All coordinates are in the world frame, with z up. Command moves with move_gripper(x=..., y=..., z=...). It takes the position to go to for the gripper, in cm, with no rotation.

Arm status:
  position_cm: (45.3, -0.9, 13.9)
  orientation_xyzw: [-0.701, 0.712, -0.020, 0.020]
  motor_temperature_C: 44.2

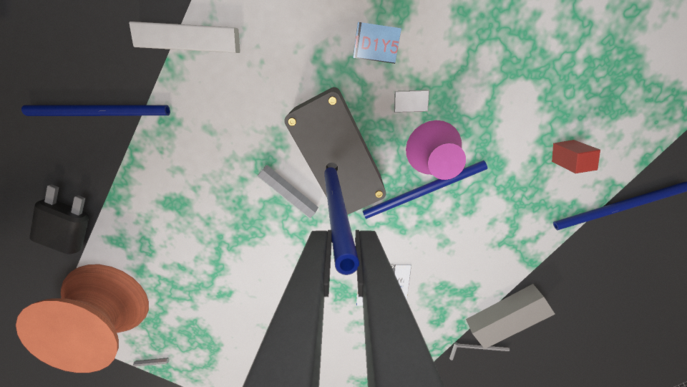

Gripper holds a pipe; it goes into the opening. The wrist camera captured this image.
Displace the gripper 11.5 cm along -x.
move_gripper(x=33.8, y=-0.9, z=13.9)
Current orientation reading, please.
[-0.701, 0.712, -0.020, 0.020]
